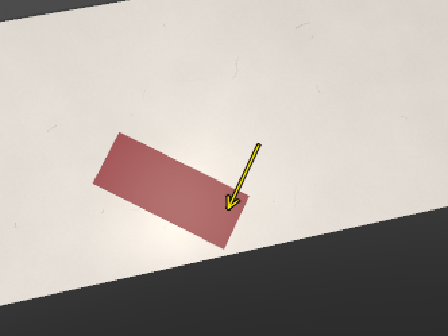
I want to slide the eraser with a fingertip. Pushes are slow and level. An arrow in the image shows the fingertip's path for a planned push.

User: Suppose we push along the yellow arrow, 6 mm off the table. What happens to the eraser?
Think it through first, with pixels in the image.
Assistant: The push goes from (258, 145) to (228, 208).
In the image, it goes mostly down.
The center of mass is at (171, 190).
The push's line passes right of the center of mass.
Pushing down, right of the center of mass, turns it clockwise.
Answer: It slides, and turns clockwise by about 25° (seen from above).
